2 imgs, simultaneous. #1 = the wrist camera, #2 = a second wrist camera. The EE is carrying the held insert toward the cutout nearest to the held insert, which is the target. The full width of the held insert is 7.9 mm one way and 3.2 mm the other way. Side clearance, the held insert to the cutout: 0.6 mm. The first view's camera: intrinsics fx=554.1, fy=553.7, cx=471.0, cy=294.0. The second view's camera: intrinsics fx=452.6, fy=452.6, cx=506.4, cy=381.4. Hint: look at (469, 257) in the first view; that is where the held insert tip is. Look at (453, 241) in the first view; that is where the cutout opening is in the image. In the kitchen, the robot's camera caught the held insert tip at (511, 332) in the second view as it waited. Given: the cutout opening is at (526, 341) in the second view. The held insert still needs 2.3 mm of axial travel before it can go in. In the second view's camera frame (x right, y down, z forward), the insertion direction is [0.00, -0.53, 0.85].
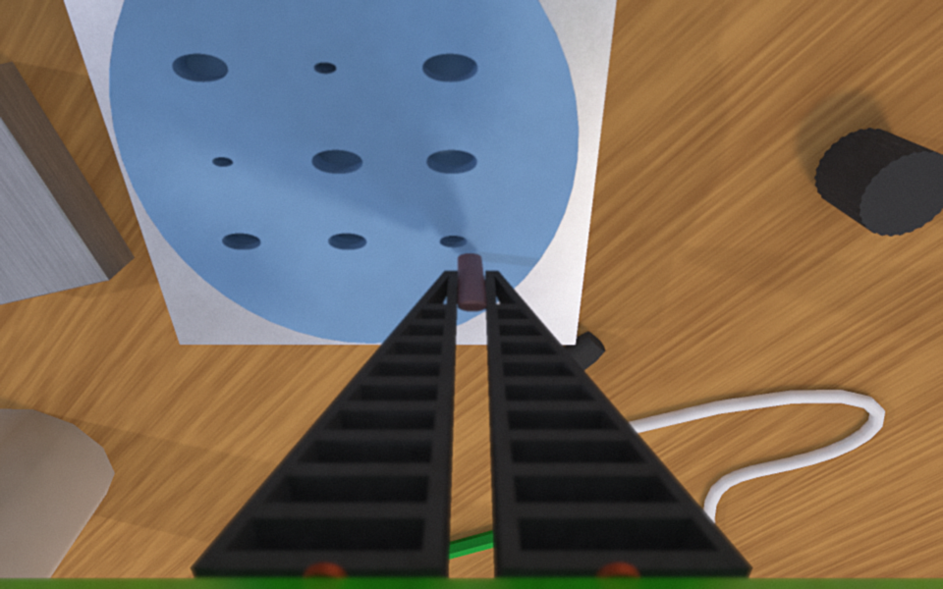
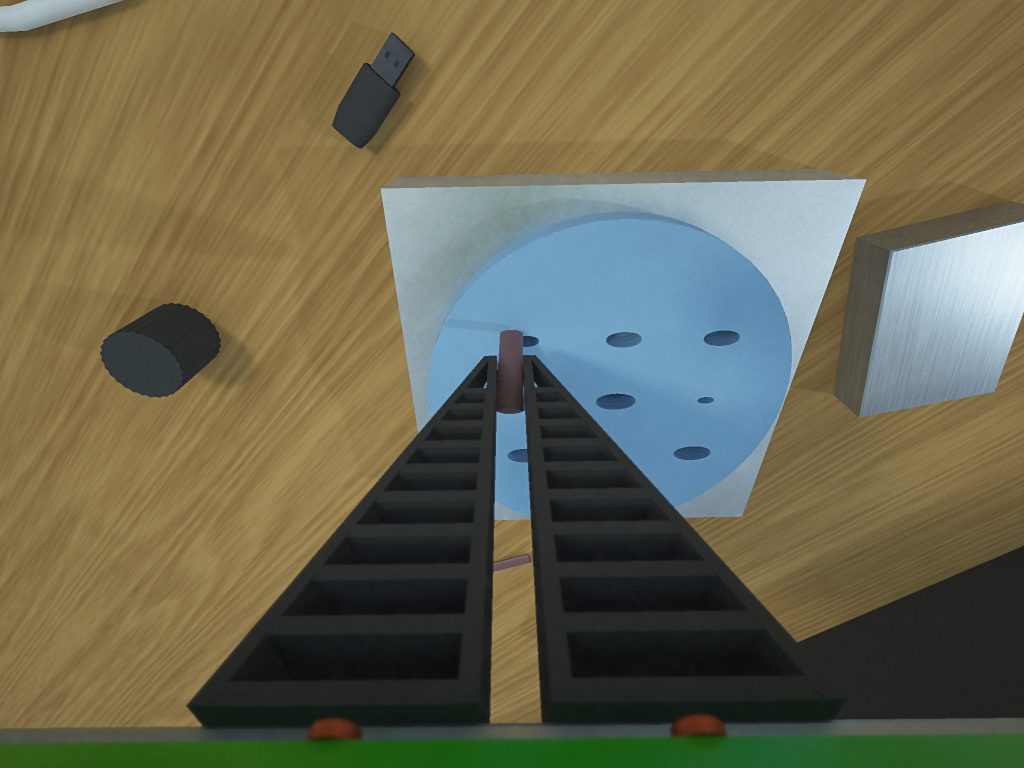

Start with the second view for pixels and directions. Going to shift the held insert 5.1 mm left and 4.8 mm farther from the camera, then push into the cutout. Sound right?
No. That move goes the wrong way. Swing the held insert's rear end 8 degrees closer to the camera, pivoting on its tip. Move the held insert 5.1 mm right and 4.8 mm farther from the camera. Then slide it straight in.
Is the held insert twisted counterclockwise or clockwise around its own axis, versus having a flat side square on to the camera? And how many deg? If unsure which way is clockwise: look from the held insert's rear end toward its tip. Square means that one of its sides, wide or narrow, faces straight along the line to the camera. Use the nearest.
Counterclockwise, 2 degrees
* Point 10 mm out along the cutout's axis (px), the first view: (452, 255)
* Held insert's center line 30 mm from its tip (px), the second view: (510, 389)
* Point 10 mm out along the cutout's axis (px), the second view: (527, 354)
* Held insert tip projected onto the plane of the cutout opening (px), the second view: (511, 330)
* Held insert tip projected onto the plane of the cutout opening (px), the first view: (469, 254)
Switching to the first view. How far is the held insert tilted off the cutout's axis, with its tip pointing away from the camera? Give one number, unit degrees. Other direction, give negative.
8
